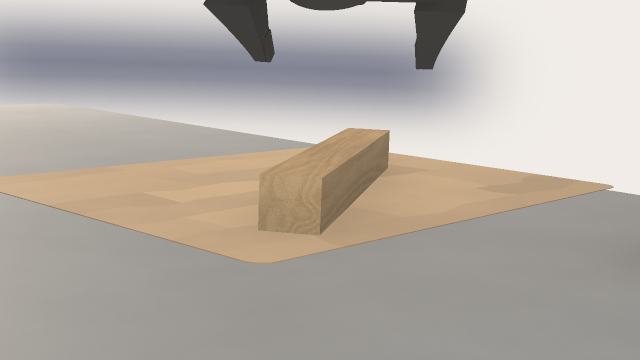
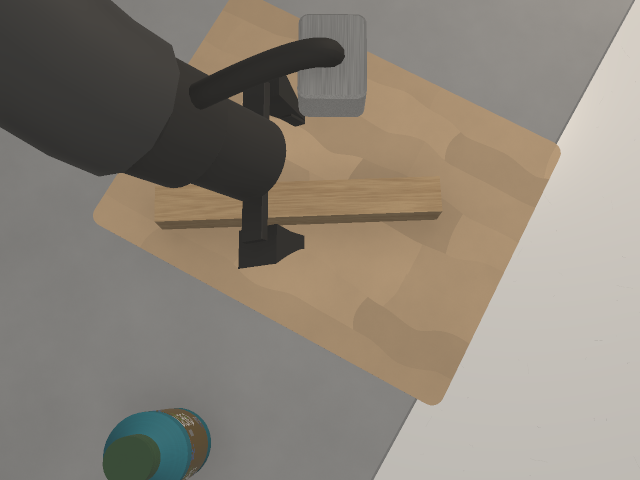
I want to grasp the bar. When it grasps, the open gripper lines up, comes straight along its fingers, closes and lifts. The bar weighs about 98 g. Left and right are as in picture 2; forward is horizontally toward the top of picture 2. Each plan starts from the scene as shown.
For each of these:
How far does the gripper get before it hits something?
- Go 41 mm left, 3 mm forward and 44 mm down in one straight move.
All the way
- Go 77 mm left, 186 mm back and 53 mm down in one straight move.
About 106 mm
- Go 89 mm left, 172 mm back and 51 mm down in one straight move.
About 106 mm
